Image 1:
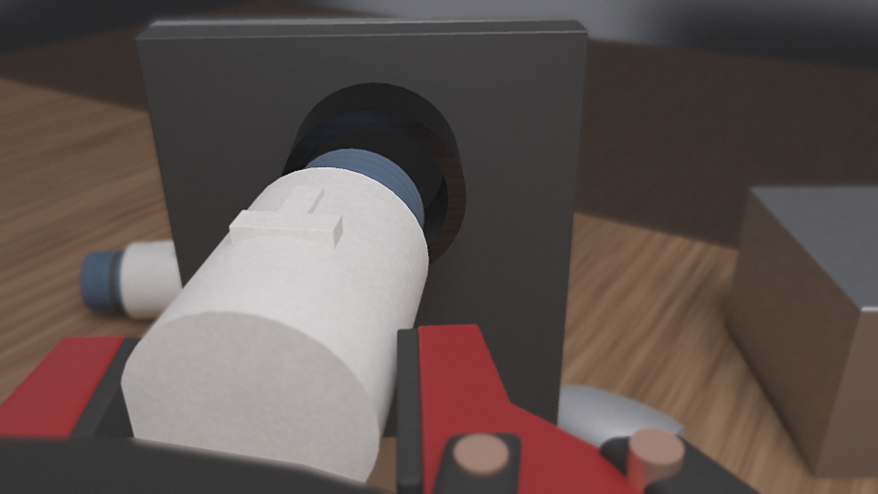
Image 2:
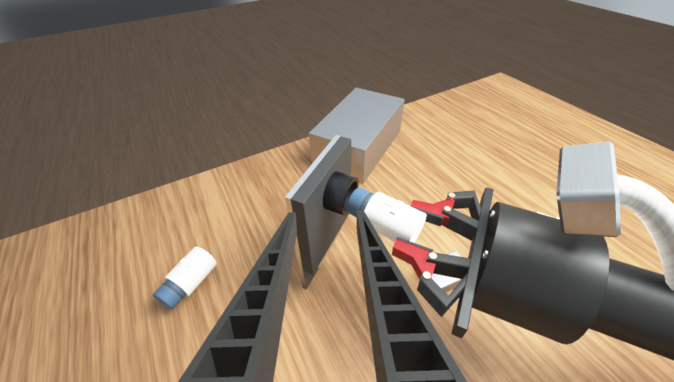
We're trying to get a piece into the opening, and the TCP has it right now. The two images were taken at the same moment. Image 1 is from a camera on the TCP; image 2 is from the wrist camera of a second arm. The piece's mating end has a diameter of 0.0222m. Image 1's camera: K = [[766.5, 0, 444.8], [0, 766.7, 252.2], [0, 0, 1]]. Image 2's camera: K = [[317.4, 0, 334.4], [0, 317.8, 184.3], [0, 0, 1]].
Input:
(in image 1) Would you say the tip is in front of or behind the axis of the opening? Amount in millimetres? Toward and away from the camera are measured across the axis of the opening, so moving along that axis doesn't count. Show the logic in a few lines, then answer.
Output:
Image 1: tip at (358, 210), opening at (373, 200)
Image 2: tip at (354, 200), opening at (350, 196)
Let g be the gap along the axis, d the offset away from image 1's camera, and s the offset to the right in image 1
s ≈ -2.4 mm
In image 1 it looks 1.7 mm out along the axis: 0.4 g + 0.92 d + 0.02 s = 1.7
In image 2 it looks 3.1 mm out along the axis: 0.96 g + 0.18 d + 0.21 s = 3.1
Solving: g = 3.7 mm, d = 0.3 mm
Final answer: behind, 0.3 mm
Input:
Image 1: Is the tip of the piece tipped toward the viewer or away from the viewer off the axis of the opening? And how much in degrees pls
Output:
toward, 2°
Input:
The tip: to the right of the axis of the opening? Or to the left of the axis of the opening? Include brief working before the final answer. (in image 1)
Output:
Tip at (358, 210), opening at (373, 200)
Gap along the axis ≈ 3.7 mm
Pushed straight in, it lands at (359, 201)
Its miss has a component of 14.0 px to the left
Scale that way ≈ 5.94 px/mm
Offset = 14.0 / 5.94 = 2.4 mm
Final answer: left
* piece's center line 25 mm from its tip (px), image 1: (318, 287)
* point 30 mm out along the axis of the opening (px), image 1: (366, 290)
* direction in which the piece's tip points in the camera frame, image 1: [0.12, -0.47, 0.88]
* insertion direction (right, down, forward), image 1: [-0.05, -0.46, 0.89]
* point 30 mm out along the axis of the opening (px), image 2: (387, 208)
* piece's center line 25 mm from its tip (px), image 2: (382, 214)
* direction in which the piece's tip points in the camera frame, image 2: [-0.81, -0.40, 0.42]
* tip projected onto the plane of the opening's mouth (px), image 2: (349, 198)
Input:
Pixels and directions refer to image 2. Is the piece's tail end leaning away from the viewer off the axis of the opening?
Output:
no
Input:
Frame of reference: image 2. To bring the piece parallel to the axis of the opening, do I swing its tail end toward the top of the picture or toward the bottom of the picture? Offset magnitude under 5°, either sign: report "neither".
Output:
up
